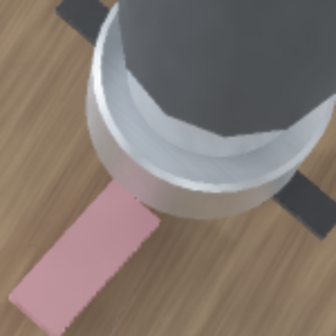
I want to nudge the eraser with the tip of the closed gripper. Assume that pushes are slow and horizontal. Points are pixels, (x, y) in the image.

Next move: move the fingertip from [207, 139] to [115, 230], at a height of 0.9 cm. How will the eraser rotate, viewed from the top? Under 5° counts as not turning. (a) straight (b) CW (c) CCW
a
